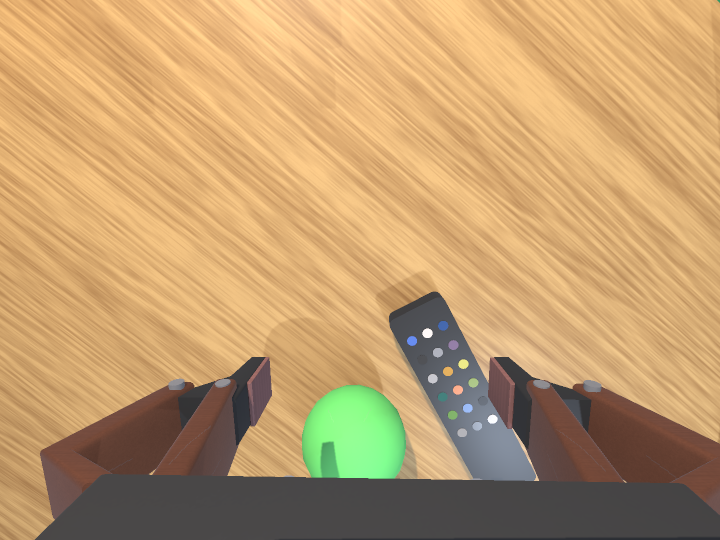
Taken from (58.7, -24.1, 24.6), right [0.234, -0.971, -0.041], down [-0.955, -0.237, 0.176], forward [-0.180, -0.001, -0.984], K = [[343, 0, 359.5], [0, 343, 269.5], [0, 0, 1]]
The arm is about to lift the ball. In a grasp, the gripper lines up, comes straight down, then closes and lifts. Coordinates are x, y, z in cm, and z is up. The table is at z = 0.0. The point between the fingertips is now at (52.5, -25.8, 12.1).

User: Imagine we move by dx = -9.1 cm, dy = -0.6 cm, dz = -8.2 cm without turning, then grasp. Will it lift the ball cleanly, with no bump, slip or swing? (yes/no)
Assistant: yes

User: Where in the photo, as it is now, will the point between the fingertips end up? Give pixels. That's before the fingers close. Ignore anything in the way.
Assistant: (352, 441)

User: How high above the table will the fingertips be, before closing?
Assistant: 3.9 cm

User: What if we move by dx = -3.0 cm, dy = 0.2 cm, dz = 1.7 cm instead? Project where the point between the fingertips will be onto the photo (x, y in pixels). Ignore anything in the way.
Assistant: (353, 474)

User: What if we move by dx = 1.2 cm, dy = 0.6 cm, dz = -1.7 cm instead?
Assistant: (371, 330)
